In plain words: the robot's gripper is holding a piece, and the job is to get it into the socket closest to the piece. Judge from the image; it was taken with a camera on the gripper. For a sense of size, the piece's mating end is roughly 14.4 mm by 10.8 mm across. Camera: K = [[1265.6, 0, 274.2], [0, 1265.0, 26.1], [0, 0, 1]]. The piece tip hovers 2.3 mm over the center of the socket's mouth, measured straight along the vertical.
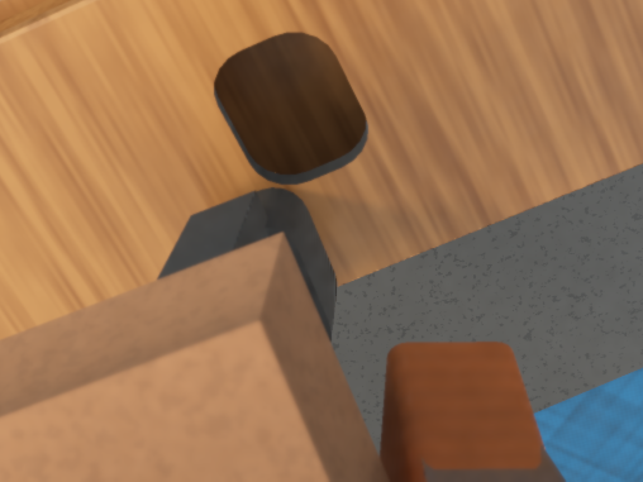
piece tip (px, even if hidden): (273, 257)
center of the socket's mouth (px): (291, 110)
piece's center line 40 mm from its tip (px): (224, 434)
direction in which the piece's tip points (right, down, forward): [0.09, -0.14, 0.99]
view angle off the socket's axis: 28 deg
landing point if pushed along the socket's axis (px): (272, 244)

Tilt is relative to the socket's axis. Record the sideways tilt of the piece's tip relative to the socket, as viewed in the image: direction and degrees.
Right, 6°

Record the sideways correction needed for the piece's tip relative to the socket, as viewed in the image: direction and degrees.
Left, 6°

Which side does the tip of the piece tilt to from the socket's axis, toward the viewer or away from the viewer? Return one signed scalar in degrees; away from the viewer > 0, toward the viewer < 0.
17

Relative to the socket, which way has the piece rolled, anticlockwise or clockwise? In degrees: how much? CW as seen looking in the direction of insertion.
clockwise, 2 deg

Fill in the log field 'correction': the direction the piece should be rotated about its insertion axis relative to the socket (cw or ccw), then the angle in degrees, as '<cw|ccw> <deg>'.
ccw 2

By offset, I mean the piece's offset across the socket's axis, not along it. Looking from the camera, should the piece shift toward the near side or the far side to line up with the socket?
Near side

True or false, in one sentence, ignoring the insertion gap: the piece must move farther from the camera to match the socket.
False, it must not move farther from the camera.

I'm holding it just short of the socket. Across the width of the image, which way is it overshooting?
To the left.

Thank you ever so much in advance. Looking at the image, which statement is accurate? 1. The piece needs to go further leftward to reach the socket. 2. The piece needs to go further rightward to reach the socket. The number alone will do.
2
